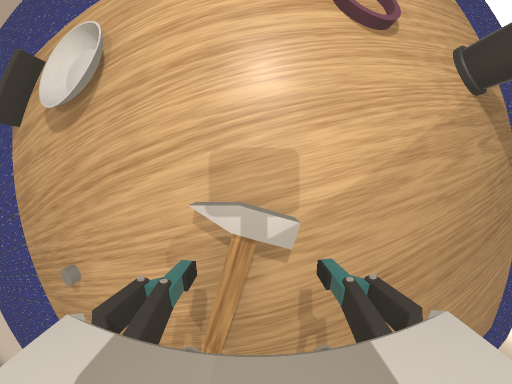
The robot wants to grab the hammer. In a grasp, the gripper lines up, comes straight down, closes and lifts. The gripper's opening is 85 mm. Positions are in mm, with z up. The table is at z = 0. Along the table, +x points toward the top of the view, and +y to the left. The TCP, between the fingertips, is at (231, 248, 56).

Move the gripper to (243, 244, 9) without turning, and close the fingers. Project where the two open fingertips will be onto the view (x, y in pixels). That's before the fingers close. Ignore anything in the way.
(214, 235) and (308, 234)

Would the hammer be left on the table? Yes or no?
No
